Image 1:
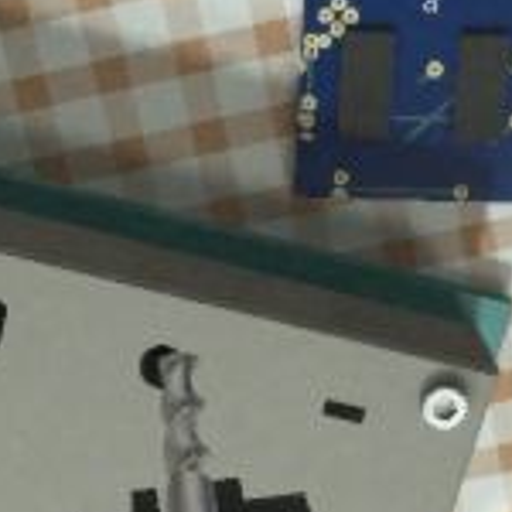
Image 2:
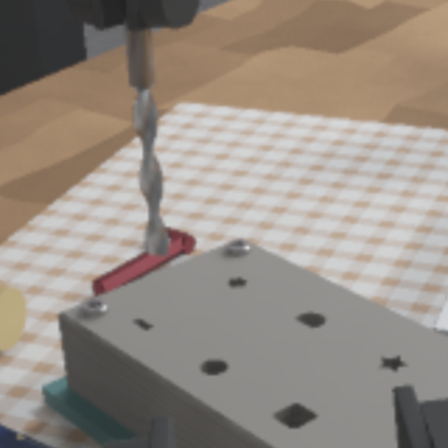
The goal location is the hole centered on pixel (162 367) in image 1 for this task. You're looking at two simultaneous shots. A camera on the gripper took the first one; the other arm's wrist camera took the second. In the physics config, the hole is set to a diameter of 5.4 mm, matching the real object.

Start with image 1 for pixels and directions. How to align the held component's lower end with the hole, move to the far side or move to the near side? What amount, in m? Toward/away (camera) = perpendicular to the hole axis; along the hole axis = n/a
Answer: far side, 0.0101 m
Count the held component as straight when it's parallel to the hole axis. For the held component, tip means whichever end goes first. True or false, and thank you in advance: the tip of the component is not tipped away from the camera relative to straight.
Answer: True
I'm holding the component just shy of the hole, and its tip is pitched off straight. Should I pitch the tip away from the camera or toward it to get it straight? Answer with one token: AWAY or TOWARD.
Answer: AWAY
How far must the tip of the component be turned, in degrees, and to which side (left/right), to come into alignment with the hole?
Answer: 3 degrees, right
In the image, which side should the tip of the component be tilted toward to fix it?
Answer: Right
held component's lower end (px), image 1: (180, 361)
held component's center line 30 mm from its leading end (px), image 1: (191, 499)
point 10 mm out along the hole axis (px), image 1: (159, 396)
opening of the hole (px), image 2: (213, 367)
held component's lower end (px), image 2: (157, 253)
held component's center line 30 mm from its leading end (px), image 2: (142, 78)
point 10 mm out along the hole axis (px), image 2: (210, 320)
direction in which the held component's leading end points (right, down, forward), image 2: [0.04, 0.90, 0.44]
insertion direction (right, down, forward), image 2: [0.04, 0.86, 0.50]
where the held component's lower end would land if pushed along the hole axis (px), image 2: (169, 388)
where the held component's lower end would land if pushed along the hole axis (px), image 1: (183, 285)
